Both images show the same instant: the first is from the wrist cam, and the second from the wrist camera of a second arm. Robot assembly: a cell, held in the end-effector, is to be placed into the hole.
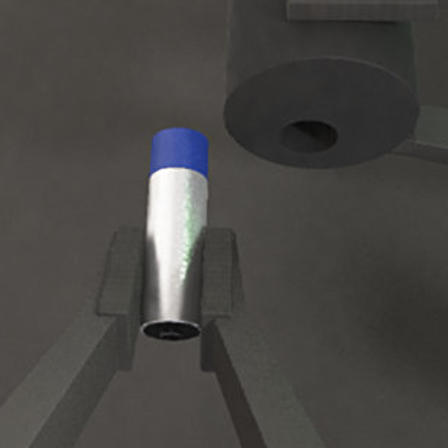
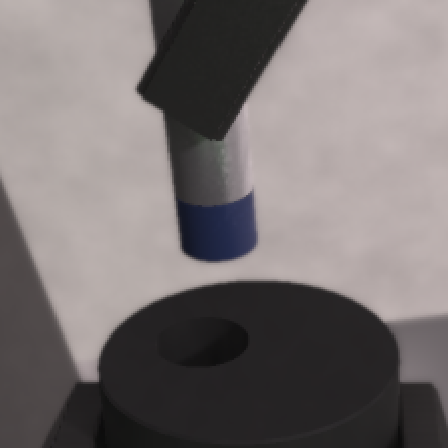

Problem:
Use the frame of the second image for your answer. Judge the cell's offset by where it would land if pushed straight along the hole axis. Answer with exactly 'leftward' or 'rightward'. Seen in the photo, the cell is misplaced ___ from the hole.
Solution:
rightward
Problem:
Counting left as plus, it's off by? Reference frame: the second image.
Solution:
-3.8 mm
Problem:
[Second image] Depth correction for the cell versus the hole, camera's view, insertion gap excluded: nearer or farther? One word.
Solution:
nearer
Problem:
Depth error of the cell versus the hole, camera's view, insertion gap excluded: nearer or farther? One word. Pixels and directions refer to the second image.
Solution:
farther
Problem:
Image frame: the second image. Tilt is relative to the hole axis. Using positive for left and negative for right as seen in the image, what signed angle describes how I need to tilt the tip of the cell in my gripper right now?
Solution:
2°
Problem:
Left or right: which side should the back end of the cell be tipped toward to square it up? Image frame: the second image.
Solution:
Right
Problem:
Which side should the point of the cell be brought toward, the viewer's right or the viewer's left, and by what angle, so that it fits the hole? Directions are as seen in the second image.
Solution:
The viewer's left, 2°
